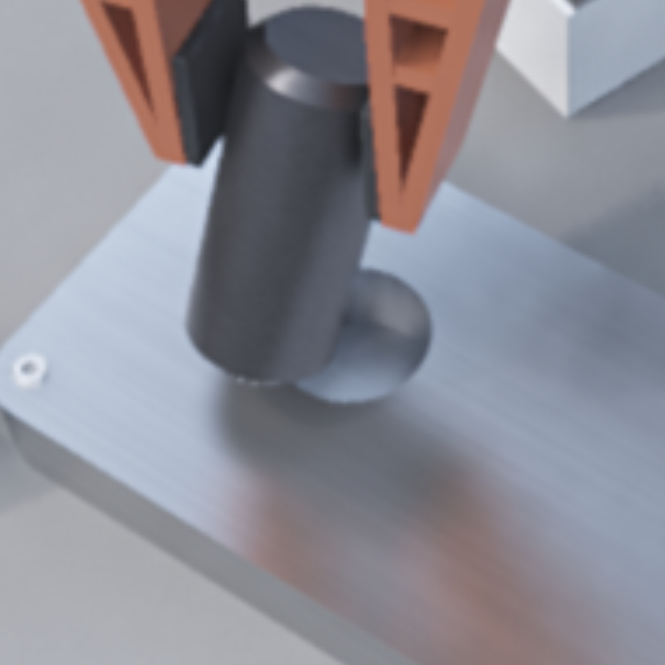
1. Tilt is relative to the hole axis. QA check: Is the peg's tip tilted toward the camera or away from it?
The tip is tilted 14° toward the camera.

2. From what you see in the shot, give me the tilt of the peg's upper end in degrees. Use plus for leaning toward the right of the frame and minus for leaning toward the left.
19°

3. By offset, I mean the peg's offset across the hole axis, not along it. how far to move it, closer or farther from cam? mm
farther, 3.3 mm

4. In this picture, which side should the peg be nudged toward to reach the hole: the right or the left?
It should be nudged toward the right.
